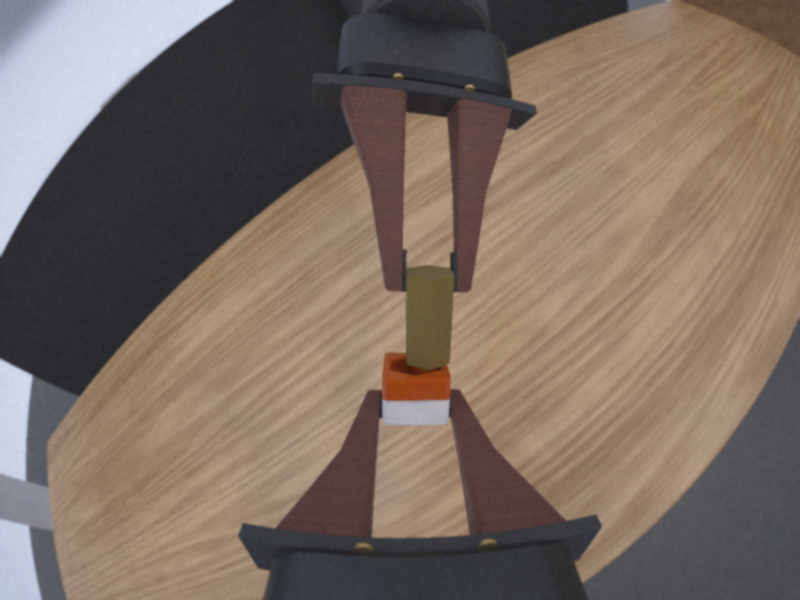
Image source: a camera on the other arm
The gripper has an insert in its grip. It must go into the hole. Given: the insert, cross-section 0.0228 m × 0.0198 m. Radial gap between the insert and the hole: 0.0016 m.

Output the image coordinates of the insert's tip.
x=427, y=357
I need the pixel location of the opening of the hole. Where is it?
x=415, y=364
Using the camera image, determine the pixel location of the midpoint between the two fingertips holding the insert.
x=428, y=292
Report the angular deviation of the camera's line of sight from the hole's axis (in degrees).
69
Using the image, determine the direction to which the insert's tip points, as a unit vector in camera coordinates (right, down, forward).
[0.01, 0.94, 0.34]
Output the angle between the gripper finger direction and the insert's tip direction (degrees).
19
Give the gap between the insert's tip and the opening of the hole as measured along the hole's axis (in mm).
2
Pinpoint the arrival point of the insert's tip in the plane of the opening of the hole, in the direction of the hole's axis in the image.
x=427, y=362
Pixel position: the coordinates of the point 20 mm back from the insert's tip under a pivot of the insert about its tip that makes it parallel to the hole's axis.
x=428, y=316
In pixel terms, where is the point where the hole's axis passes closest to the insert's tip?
x=415, y=359
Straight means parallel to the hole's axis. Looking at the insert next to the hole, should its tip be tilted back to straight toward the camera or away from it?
Its tip should be tilted back toward the camera.
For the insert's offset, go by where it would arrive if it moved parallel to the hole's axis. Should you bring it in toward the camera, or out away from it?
In toward the camera
